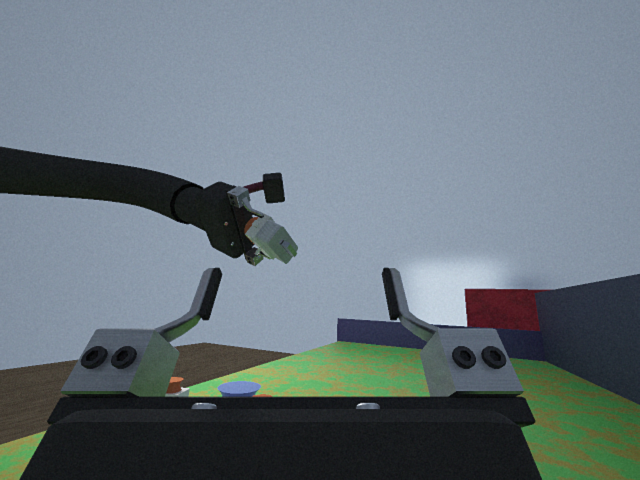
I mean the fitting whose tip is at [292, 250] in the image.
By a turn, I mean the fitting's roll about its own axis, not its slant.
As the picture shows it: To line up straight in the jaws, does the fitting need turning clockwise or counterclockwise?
clockwise
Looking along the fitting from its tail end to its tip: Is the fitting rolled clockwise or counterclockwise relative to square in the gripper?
clockwise
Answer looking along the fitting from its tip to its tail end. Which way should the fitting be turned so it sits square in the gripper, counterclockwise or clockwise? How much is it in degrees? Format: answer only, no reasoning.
23.5 deg clockwise
